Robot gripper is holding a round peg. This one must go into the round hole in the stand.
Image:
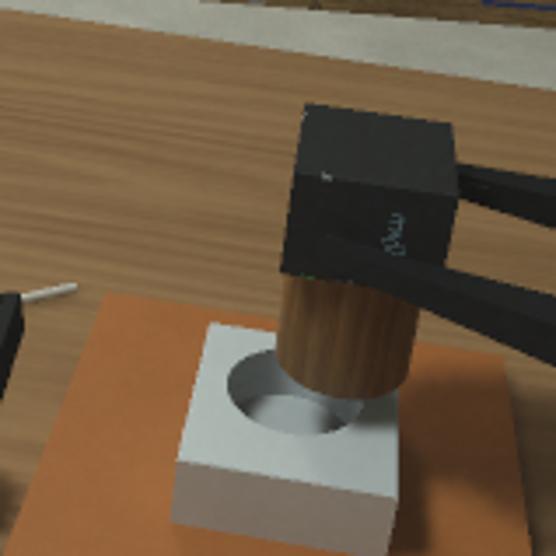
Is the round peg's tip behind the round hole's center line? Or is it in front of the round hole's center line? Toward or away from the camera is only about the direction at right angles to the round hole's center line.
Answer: behind
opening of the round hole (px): (294,390)
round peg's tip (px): (341,356)
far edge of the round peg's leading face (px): (347,318)
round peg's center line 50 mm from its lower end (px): (374,163)
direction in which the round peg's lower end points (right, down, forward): [-0.09, 0.89, 0.44]
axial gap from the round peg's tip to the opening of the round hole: 9.3 mm
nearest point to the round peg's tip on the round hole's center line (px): (299,356)
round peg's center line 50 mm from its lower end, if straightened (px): (376,161)
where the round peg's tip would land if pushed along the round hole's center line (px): (335,389)
